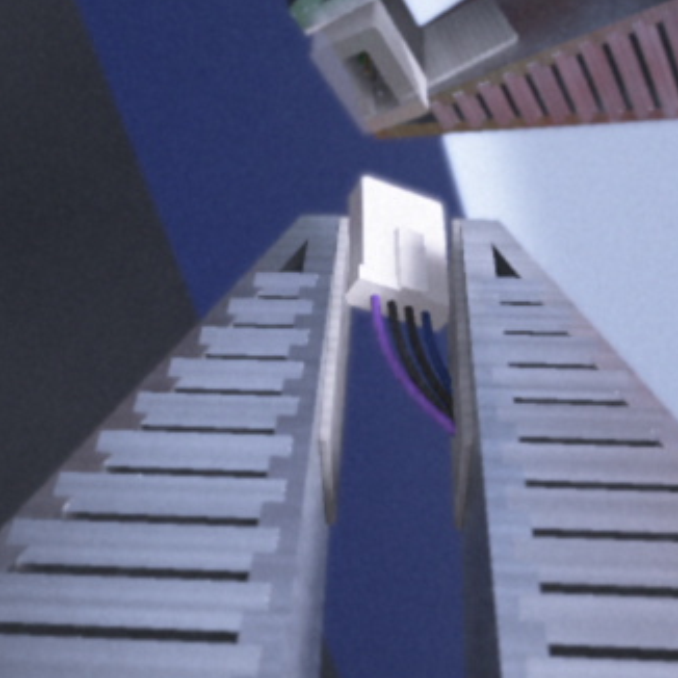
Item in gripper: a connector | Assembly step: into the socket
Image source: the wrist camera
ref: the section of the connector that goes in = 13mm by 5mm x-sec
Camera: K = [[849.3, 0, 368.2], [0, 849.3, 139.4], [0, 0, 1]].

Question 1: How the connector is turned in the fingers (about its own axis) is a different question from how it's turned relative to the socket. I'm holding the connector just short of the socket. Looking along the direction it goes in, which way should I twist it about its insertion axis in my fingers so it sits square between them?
Counterclockwise
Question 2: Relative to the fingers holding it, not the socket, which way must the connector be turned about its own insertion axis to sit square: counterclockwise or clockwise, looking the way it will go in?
Counterclockwise
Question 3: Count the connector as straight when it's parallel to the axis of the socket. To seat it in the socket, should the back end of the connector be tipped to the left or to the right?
left
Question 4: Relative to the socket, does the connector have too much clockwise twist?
No.
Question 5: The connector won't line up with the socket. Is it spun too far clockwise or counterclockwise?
It's spun 35° too far counterclockwise.
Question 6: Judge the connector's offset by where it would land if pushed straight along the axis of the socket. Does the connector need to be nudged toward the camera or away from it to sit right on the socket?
Away from it
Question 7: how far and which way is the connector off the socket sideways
4.2 mm right
